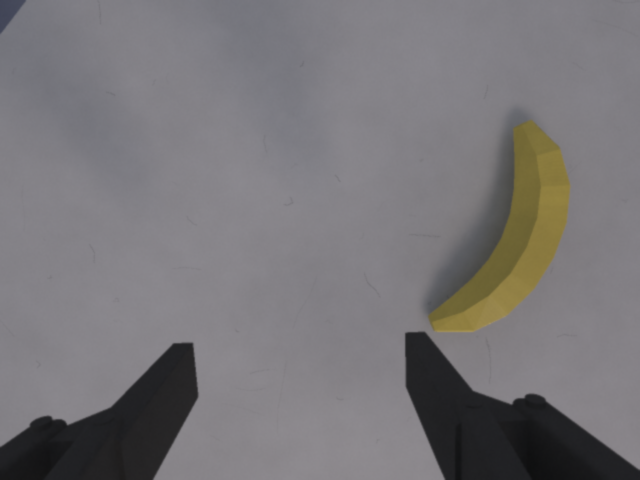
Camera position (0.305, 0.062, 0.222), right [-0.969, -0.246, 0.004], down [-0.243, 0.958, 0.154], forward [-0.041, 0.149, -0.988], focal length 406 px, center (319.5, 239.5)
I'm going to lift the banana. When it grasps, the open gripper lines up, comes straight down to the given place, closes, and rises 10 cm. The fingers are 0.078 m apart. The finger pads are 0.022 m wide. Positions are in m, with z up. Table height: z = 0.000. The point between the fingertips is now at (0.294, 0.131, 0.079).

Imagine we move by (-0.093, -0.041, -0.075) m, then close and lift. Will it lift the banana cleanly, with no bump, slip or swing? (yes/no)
yes

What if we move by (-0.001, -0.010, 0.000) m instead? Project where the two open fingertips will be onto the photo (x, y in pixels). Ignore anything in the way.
(202, 345) and (414, 335)
